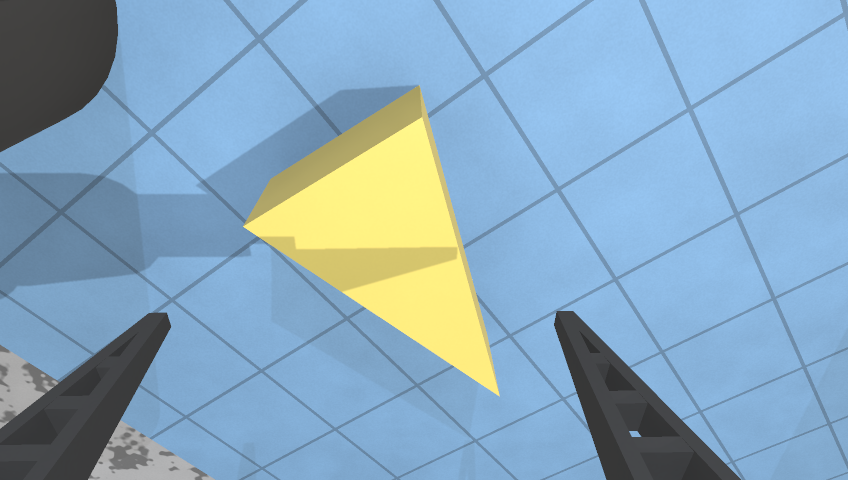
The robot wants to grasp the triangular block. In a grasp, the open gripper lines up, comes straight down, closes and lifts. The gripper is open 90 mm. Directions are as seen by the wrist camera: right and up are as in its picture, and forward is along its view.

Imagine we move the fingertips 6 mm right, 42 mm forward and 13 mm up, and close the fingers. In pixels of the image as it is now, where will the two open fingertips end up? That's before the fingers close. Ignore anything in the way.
(257, 255) and (540, 255)

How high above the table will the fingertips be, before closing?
24 mm

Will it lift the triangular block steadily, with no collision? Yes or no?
Yes

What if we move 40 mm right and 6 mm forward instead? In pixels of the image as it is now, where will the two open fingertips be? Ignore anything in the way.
(346, 315) and (708, 314)
